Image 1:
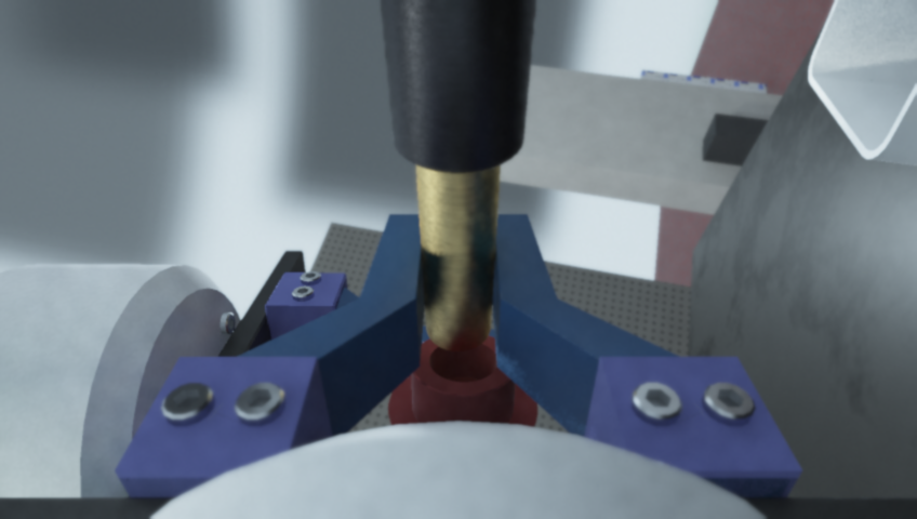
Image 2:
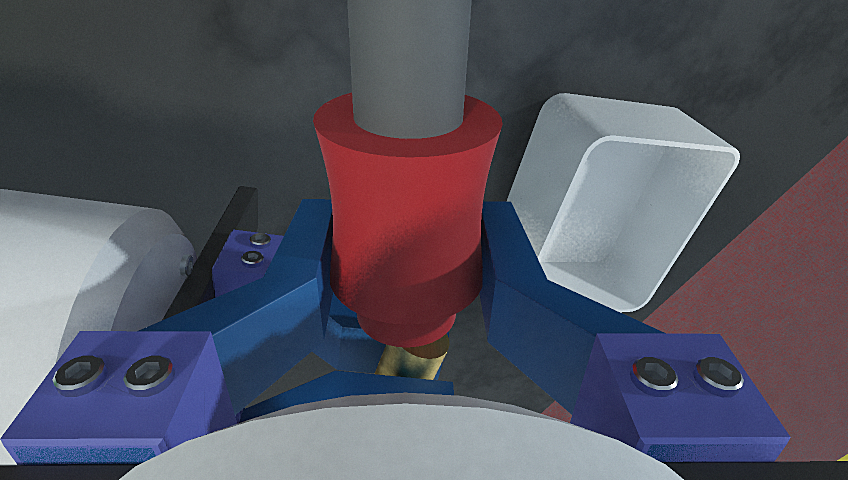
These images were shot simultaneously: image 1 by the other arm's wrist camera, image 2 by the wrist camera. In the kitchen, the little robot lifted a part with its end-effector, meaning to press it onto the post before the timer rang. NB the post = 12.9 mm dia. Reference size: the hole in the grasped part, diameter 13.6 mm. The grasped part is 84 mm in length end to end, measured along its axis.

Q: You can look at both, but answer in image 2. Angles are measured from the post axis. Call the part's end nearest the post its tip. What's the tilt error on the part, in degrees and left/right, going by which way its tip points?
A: 16° right
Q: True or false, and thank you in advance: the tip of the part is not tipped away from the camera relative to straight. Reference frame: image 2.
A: False
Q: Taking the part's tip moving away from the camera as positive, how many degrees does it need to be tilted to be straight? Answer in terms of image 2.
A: -5°
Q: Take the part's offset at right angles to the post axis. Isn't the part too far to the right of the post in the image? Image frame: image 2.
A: No
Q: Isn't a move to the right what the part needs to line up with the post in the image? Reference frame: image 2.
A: Yes
